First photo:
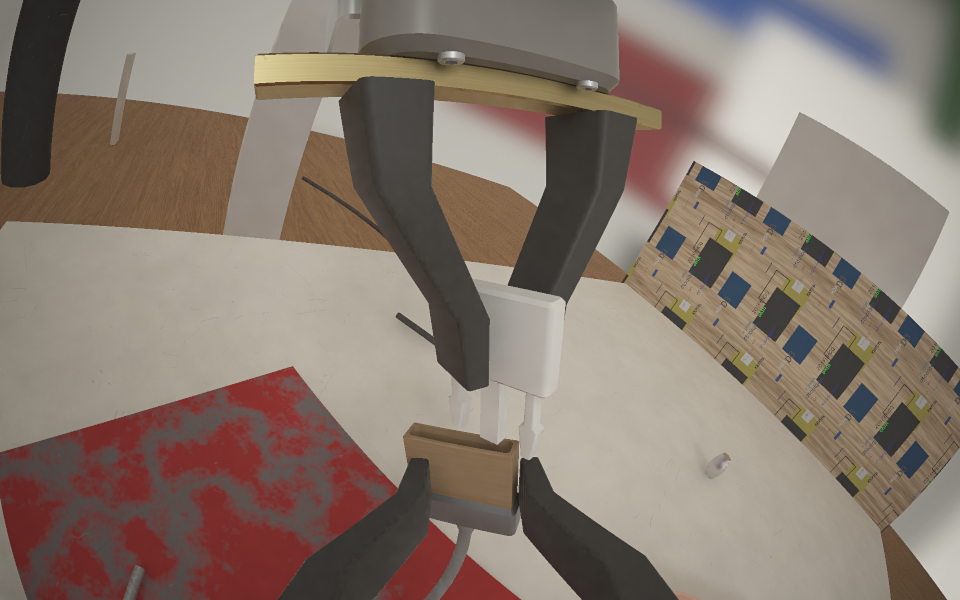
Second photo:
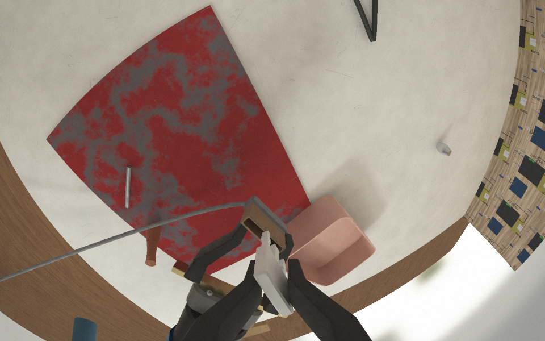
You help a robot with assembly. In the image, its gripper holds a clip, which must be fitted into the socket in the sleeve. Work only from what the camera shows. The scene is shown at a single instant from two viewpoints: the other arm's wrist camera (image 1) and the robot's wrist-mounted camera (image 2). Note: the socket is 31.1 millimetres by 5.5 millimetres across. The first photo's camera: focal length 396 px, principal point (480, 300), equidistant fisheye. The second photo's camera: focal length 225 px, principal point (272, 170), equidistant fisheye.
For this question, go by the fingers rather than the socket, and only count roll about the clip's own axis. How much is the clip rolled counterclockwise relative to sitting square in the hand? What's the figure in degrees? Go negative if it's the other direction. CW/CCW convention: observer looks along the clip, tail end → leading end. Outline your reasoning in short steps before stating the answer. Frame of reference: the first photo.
Across its leading end, its midline runs from (456, 421) to (533, 456)
Square in the fingers, that would run from (470, 415) to (519, 465)
So it's rolled about 23° counterclockwise
Answer: +23
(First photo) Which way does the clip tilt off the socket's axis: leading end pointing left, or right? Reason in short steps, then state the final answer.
Leading end at (492, 438)
30 mm back along its center line: (495, 342)
If it were straight, that would be at (491, 342)
The difference has a component of 4.6 px right
At about 4.03 px/mm, that's 4.6 / 4.03 = 1.1 mm
Its tail end leans asin(1.1 / 30) = 2° that way, so its leading end points left
Answer: Left
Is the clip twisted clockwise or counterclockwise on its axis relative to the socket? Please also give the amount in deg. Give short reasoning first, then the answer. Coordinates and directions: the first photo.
Across its leading end, its midline runs from (456, 421) to (533, 456)
Matched to the socket, that would run from (448, 429) to (539, 446)
So it's rolled about 20° clockwise
Answer: 20° clockwise
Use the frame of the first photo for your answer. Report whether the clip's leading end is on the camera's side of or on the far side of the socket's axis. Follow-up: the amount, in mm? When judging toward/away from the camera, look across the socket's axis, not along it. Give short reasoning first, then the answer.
The first photo: leading end at (492, 438), socket at (459, 438)
The second photo: leading end at (274, 247), socket at (263, 236)
Let g be the gap along the axis, d the offset away from the first photo's camera, and s the offset to the right in the first photo
s ≈ 9.4 mm
In the first photo it looks -0.6 mm out along the axis: 0.79 g + 0.61 d - 0.03 s = -0.6
In the second photo it looks 6.5 mm out along the axis: 0.49 g - 0.82 d + 0.28 s = 6.5
Solving: g = 2.2 mm, d = -3.4 mm
Answer: 3.4 mm to the camera's side
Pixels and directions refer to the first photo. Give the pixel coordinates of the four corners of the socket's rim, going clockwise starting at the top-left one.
(415, 424), (514, 441), (509, 453), (408, 434)
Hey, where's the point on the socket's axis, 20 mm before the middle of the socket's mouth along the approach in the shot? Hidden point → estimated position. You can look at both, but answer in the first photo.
(456, 380)
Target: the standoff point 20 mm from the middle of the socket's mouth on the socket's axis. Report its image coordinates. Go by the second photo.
(260, 253)
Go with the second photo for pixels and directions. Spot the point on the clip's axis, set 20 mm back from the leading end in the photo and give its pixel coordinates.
(274, 267)
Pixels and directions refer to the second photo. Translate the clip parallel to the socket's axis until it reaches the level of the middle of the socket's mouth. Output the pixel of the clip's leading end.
(274, 246)
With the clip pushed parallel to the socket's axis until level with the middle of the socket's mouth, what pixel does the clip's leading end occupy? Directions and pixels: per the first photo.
(492, 444)
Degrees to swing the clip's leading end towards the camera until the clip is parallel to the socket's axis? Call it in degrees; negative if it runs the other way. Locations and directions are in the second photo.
-1
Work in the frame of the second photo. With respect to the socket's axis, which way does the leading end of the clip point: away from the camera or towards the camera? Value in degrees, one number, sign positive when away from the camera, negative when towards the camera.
-1
